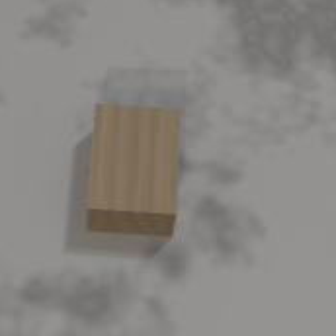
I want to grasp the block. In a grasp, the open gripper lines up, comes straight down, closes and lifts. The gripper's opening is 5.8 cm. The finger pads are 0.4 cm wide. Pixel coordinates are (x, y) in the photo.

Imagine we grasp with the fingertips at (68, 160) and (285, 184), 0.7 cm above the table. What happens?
It's held firmly, and lifts cleanly.
